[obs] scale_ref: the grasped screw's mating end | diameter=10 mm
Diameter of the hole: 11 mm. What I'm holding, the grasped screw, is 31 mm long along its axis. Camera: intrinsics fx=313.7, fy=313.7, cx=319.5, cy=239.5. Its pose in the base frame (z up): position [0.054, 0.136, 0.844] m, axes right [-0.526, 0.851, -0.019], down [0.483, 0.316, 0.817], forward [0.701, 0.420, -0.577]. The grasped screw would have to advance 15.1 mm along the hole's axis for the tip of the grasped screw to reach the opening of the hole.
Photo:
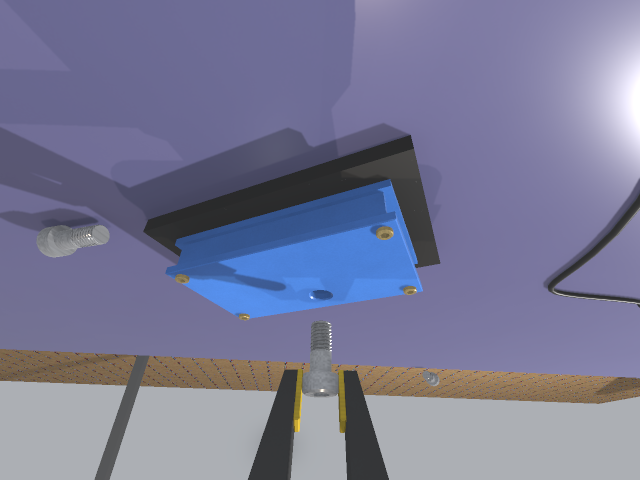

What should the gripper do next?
It's lined up and straight, so guide it straight in.
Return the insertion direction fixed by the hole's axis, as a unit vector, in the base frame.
[0.00, 0.00, -1.00]
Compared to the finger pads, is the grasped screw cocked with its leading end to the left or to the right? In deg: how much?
0°
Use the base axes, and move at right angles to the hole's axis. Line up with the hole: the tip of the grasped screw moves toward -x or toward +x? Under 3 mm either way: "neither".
neither
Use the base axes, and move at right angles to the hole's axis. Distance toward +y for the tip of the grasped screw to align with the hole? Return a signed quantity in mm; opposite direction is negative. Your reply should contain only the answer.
-0.3
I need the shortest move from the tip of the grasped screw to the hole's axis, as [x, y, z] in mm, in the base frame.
[0.4, -0.3, 0.0]
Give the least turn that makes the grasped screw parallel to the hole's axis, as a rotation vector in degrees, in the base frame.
[0, 0, 0]
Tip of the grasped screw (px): [321, 324]
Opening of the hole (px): [320, 295]
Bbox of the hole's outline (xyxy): [310, 290, 331, 300]
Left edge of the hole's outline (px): [310, 295]
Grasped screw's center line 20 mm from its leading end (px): [320, 368]
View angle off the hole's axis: 65°
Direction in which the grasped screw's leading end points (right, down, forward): [0.02, -0.82, 0.58]
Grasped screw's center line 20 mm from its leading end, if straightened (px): [320, 368]
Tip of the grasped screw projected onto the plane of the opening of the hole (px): [321, 295]
